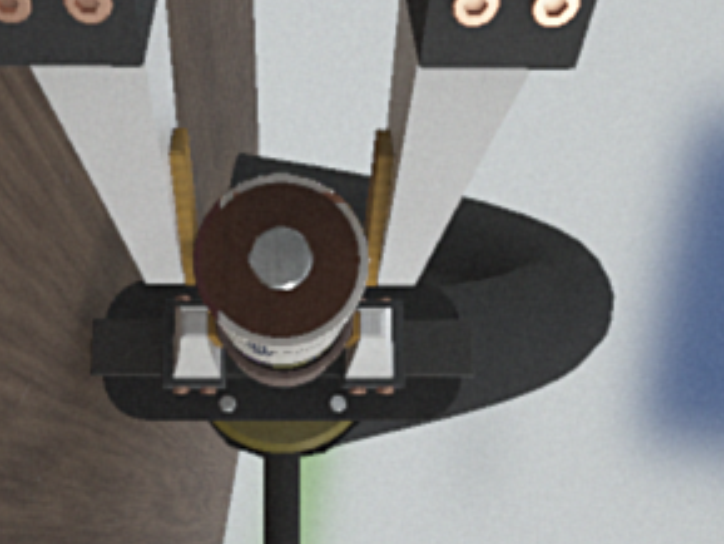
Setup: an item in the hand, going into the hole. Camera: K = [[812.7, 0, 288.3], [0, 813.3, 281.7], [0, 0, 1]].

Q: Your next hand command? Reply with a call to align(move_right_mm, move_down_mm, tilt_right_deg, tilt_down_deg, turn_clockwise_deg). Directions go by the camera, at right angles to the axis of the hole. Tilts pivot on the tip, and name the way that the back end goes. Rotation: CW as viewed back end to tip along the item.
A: align(0.5, -0.5, 0, 0, 0)
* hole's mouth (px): (283, 309)
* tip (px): (281, 304)
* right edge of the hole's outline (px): (346, 309)
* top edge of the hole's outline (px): (283, 247)
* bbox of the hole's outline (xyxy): [221, 248, 345, 371]
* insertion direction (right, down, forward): [-0.01, 0.16, 0.99]
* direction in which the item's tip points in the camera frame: [-0.01, 0.16, 0.99]
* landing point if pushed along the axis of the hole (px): (281, 311)
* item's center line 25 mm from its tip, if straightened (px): (282, 285)
